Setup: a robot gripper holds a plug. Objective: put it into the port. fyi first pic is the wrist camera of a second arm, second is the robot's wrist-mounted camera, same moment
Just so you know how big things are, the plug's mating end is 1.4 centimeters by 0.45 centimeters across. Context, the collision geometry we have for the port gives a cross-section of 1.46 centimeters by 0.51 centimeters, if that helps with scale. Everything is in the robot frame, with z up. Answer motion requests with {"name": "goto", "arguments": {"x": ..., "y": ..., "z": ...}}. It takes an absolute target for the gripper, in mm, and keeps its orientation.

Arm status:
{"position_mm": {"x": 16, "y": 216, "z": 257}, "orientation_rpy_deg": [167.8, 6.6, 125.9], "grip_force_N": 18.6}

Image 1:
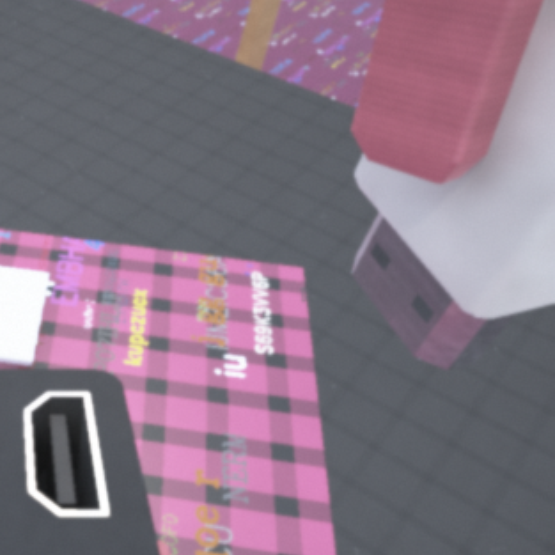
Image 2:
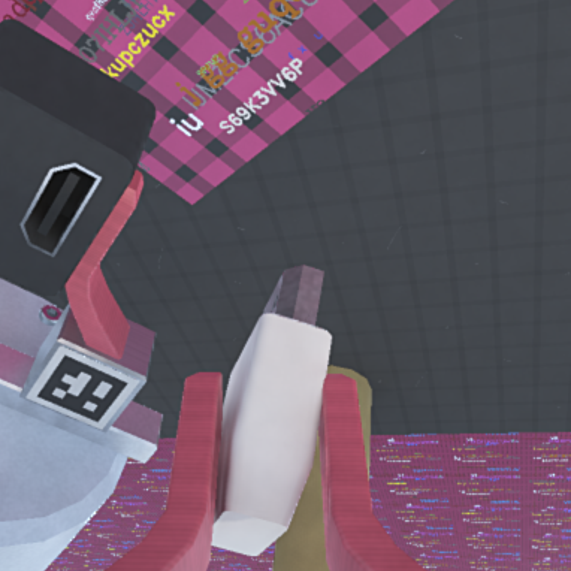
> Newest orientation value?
[167.8, 6.6, 125.9]
